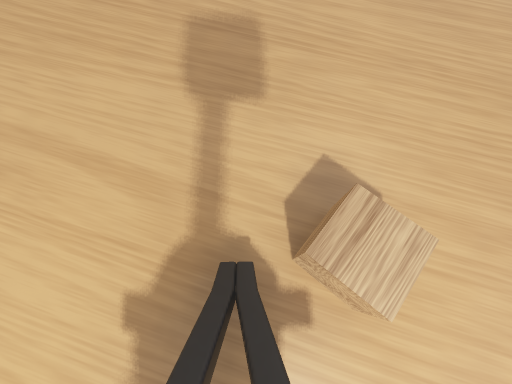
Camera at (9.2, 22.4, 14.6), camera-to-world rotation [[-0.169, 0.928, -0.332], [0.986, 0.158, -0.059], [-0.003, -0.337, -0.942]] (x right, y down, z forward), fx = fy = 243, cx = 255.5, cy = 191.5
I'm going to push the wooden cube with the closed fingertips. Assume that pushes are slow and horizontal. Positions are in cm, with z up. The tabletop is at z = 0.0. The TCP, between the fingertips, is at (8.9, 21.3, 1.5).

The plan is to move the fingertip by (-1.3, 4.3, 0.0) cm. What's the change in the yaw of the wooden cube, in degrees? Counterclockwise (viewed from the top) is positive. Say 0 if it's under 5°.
0

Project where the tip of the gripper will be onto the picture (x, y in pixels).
(322, 257)

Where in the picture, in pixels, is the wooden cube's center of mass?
(354, 251)

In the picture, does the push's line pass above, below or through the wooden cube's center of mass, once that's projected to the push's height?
Through it
